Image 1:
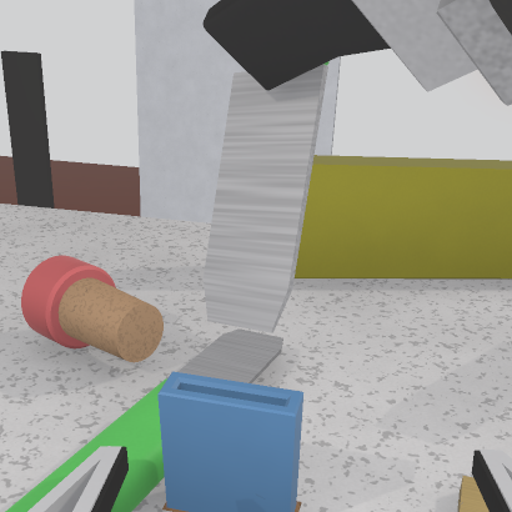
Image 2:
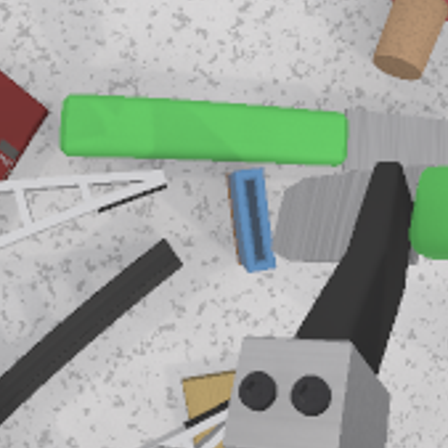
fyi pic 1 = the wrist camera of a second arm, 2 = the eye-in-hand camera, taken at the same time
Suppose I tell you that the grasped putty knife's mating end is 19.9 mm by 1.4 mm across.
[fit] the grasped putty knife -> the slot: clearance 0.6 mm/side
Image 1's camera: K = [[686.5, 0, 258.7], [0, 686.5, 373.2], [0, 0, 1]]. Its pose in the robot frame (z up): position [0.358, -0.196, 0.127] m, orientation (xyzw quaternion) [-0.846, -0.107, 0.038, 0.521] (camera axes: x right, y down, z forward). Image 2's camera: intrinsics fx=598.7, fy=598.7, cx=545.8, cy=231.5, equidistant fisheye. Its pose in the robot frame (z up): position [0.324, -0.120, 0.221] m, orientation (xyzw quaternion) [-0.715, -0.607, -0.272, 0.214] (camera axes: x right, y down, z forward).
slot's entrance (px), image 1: [231, 391]
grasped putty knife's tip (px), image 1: [239, 326]
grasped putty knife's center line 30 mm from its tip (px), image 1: [264, 161]
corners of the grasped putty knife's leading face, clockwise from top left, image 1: [207, 321], [209, 321], [273, 333], [270, 332]
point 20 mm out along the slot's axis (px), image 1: [230, 296]
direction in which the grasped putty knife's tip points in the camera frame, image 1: [-0.16, 0.98, 0.10]
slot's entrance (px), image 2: [255, 220]
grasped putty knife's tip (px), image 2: [278, 219]
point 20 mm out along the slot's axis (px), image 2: [263, 222]
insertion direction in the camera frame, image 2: [-0.55, -0.04, 0.84]
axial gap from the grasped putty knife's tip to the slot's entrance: 11.4 mm
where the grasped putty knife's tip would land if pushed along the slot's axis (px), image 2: [272, 218]
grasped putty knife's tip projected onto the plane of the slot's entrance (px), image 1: [239, 378]
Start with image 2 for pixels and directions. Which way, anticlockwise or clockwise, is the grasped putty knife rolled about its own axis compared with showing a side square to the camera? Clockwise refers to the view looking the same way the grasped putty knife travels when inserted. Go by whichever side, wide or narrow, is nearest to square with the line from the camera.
clockwise
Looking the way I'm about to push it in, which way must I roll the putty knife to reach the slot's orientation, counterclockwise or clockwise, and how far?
Counterclockwise, 26°.
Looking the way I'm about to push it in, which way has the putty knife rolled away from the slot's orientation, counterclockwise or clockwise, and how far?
Clockwise, 26°.
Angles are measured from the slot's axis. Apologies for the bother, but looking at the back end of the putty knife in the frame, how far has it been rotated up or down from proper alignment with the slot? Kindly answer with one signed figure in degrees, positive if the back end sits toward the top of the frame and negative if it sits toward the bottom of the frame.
+2°
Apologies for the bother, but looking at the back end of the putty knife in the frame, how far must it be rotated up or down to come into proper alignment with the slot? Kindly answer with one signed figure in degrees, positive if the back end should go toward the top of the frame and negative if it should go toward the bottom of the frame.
-2°
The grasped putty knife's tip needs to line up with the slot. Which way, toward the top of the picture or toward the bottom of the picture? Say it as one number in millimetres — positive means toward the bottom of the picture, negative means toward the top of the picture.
0.3
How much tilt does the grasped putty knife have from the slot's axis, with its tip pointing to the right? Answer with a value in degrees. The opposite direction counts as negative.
-29
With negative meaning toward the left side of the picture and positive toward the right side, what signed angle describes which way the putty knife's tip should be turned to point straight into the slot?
+29°
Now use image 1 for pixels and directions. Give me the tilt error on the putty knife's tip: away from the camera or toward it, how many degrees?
Toward the camera, 28°
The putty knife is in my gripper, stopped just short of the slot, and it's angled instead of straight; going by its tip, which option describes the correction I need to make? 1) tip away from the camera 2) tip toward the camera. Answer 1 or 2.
1
